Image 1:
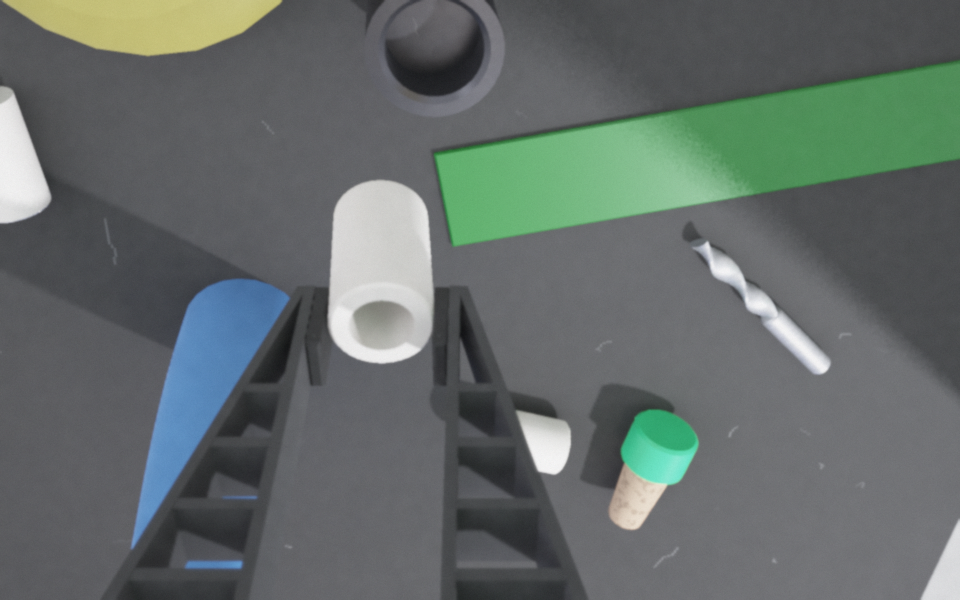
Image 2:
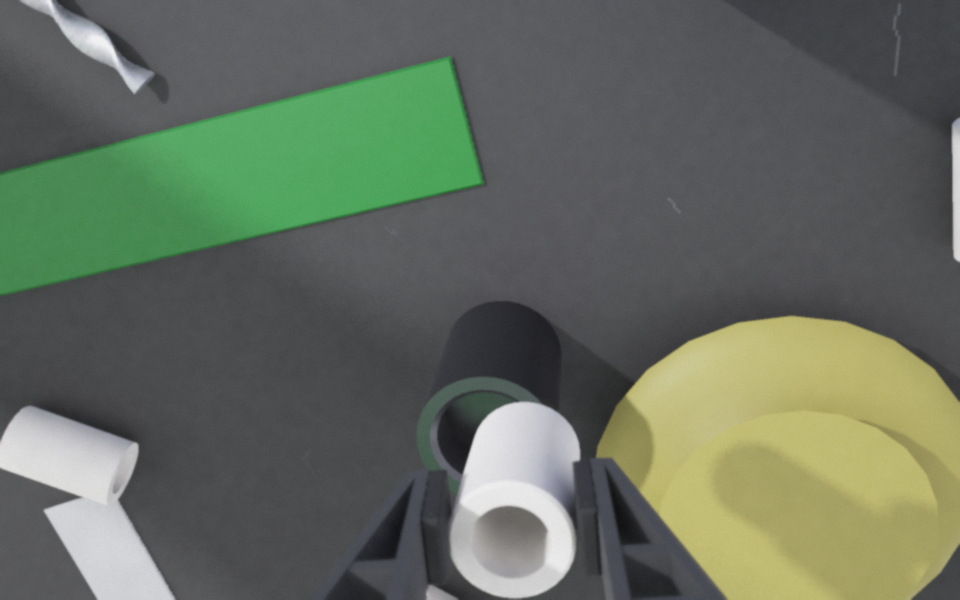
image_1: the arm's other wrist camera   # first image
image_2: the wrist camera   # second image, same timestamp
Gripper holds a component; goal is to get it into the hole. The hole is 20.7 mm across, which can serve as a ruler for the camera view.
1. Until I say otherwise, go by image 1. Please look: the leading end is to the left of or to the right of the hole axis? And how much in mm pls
12 mm left
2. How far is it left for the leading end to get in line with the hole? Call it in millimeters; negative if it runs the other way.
-12
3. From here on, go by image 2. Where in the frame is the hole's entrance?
[486, 440]
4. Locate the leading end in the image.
[526, 452]
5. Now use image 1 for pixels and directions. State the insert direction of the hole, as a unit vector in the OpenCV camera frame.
[-0.07, -0.56, 0.82]
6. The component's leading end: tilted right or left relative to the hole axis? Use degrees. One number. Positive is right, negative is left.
0
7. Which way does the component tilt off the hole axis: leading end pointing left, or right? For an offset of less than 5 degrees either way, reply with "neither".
neither
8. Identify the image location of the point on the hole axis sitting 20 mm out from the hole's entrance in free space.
[439, 89]
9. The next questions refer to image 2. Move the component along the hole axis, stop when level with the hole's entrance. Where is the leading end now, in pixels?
[537, 358]
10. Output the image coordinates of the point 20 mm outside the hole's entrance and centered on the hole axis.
[475, 493]
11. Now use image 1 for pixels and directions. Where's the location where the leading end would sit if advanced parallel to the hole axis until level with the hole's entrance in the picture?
[381, 133]
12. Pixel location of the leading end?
[380, 219]
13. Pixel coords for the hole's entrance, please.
[434, 51]
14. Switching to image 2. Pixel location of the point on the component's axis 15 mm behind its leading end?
[518, 493]
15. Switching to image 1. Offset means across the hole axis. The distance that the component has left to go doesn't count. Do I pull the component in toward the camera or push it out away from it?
Pull it in toward the camera, 18 mm.
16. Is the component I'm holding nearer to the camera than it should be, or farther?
It's farther than it should be.
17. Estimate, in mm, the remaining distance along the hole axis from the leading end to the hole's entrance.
37 mm
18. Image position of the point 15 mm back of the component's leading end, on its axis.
[381, 270]
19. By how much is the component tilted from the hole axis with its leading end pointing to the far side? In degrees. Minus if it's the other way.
-6
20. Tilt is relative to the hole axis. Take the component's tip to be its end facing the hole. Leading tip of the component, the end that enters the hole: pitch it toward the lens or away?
Away
